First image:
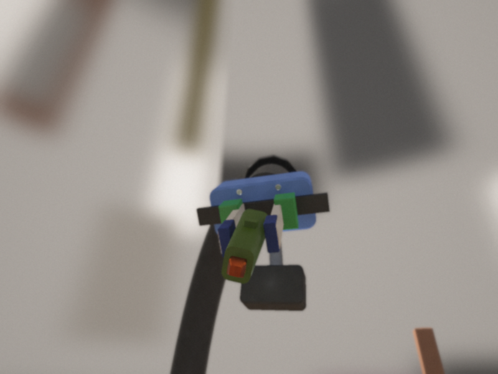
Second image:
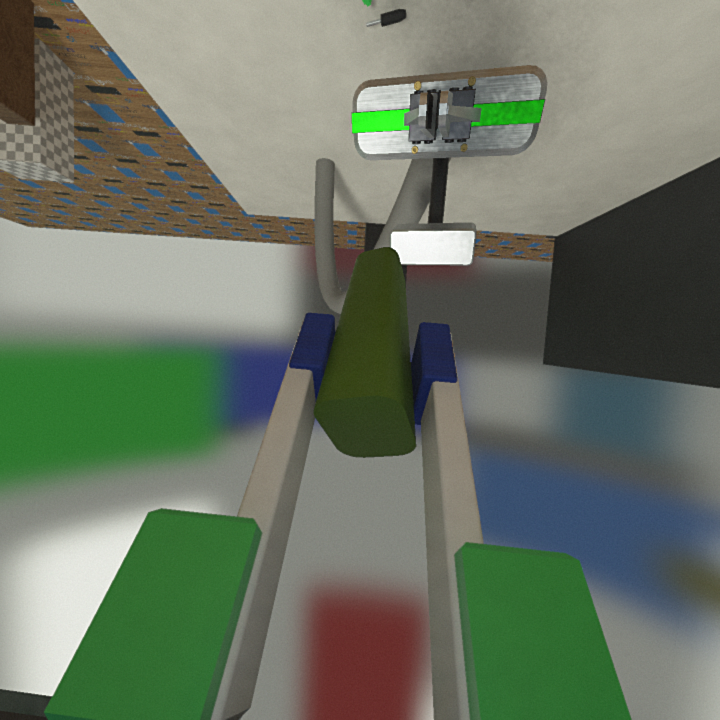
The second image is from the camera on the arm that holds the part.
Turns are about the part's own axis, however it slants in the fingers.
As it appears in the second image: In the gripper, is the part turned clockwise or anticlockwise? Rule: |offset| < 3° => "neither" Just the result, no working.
anticlockwise
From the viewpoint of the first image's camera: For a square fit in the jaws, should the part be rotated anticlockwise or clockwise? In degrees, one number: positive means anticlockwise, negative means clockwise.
19
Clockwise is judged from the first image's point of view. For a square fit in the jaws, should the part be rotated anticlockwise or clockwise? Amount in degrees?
19° anticlockwise
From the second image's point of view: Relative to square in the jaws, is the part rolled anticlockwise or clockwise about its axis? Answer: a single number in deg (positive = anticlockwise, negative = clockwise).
19
